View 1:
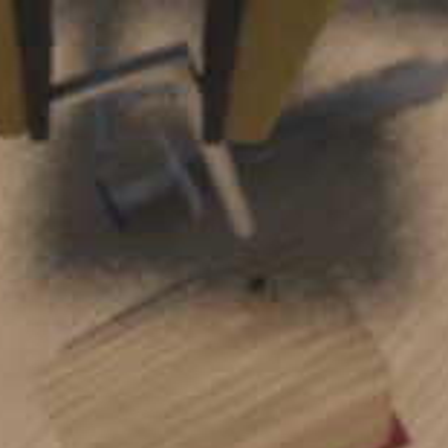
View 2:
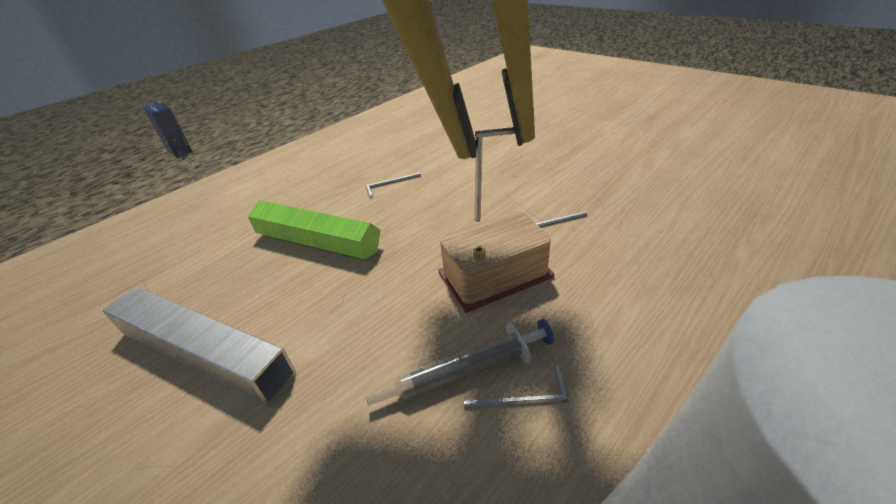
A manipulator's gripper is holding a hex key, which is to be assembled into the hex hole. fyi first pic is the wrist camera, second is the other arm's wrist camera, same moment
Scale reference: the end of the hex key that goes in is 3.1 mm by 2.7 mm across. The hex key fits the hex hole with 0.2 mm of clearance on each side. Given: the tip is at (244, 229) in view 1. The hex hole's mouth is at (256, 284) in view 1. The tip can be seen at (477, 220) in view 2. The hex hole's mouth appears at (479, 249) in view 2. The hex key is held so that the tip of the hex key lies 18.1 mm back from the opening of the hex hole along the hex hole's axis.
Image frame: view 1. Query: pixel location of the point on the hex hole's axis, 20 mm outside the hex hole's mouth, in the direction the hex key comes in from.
(242, 223)
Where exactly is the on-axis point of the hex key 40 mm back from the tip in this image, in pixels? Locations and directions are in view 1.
(184, 73)
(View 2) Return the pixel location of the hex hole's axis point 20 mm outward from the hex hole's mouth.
(477, 217)
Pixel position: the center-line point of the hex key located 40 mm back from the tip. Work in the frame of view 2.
(479, 142)
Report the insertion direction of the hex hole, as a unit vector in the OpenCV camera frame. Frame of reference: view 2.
[0.08, 0.76, 0.64]
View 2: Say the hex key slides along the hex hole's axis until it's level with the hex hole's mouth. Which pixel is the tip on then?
(478, 249)
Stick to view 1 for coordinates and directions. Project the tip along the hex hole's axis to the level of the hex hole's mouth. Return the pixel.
(257, 284)
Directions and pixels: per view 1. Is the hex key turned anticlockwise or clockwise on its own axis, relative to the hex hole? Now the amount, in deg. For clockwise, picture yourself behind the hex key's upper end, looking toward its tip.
Unclear from this view: probably between 28 degrees clockwise and 13 degrees anticlockwise. A closer look or another angle would help.
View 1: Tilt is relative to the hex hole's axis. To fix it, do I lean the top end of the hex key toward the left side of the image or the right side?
Right side
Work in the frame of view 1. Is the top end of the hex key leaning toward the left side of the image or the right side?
Left side
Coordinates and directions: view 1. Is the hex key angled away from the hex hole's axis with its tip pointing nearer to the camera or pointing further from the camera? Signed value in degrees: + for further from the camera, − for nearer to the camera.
+1
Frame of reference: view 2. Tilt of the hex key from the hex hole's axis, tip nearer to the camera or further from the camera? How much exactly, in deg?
Nearer, 1 degree
